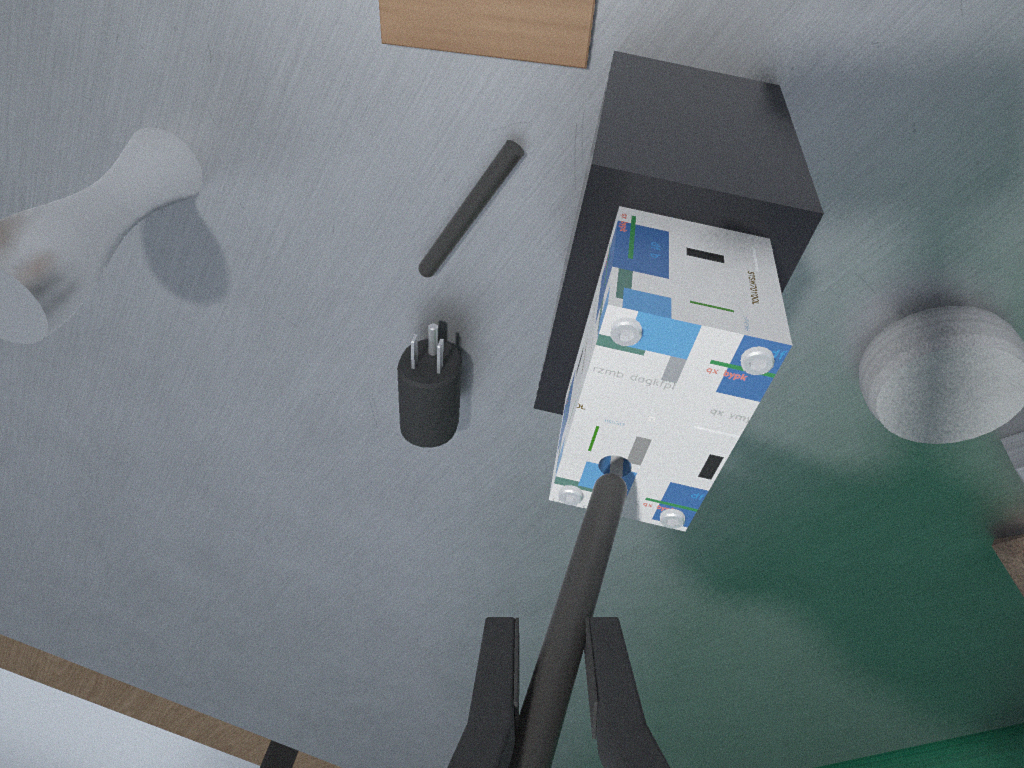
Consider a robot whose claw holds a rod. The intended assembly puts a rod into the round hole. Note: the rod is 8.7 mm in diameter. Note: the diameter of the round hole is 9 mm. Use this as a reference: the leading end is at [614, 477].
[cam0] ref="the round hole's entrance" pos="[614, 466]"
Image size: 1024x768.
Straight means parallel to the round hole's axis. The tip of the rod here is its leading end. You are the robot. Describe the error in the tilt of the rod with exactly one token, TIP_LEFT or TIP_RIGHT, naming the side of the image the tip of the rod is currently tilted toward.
TIP_RIGHT

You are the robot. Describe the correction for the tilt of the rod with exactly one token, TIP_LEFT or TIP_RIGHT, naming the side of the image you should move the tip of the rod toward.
TIP_LEFT
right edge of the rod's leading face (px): [621, 479]
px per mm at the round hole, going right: 3.8
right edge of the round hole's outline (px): [631, 468]
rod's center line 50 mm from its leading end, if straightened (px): [599, 663]
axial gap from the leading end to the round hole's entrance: 4.6 mm
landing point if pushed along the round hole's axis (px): [615, 464]
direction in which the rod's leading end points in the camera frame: [0.33, -0.65, 0.69]
